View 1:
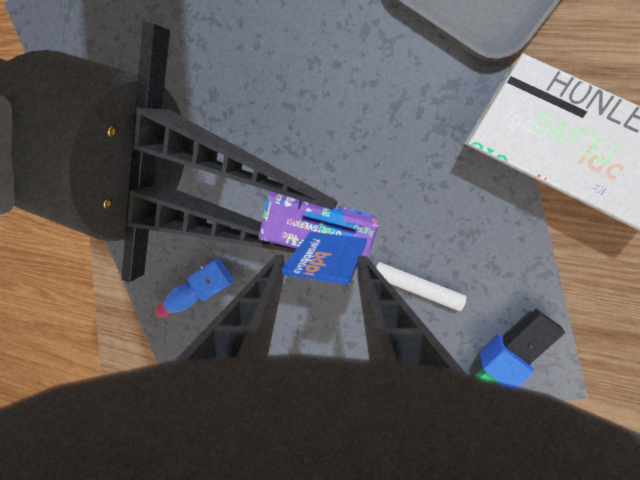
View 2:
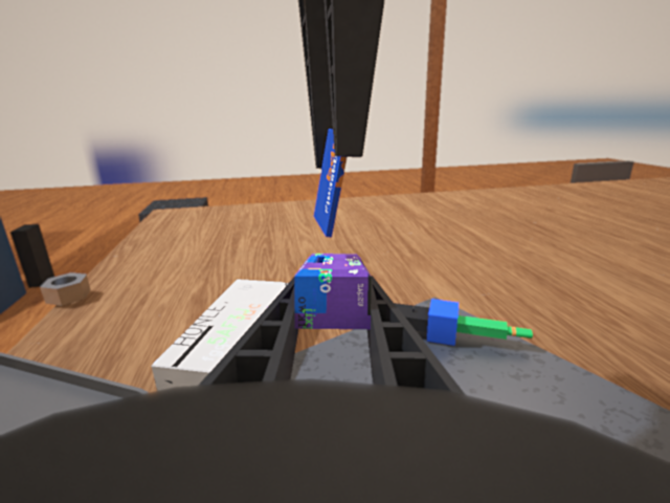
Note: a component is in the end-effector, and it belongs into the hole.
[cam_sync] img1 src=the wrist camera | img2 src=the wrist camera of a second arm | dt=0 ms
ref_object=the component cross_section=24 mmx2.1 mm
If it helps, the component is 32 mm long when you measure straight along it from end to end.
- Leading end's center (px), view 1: (338, 236)
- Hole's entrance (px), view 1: (329, 225)
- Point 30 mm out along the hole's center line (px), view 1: (329, 251)
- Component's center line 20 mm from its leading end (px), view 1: (324, 260)
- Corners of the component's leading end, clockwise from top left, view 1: (310, 231), (367, 238), (367, 242), (310, 235)
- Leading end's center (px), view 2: (321, 226)
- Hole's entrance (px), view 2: (320, 258)
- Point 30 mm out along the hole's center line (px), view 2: (321, 169)
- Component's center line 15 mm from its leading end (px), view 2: (329, 183)
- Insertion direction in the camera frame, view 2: [-0.01, 1.00, 0.08]
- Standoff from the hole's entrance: 10.9 mm
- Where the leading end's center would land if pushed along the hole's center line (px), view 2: (321, 257)
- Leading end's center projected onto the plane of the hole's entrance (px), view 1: (337, 228)
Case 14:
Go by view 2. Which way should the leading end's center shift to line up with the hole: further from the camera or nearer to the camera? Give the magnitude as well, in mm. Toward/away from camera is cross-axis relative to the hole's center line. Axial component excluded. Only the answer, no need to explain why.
3.8 mm nearer
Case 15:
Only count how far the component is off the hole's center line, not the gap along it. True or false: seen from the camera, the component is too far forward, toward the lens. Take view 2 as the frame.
False
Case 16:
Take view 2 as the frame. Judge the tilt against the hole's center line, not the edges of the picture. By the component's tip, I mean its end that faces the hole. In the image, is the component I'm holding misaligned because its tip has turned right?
No
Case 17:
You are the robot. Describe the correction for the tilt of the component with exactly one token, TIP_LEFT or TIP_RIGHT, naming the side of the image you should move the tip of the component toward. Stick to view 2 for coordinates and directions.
TIP_RIGHT
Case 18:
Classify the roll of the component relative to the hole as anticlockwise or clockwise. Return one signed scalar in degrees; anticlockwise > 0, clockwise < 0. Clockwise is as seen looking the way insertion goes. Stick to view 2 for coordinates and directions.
14
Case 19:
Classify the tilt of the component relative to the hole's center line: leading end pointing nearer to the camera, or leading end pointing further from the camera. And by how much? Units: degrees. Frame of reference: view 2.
14 deg further
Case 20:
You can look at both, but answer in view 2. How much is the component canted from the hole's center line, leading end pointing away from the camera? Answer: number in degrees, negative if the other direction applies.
14
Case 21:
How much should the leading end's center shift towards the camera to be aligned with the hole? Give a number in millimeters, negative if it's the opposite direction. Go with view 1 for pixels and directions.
1.4
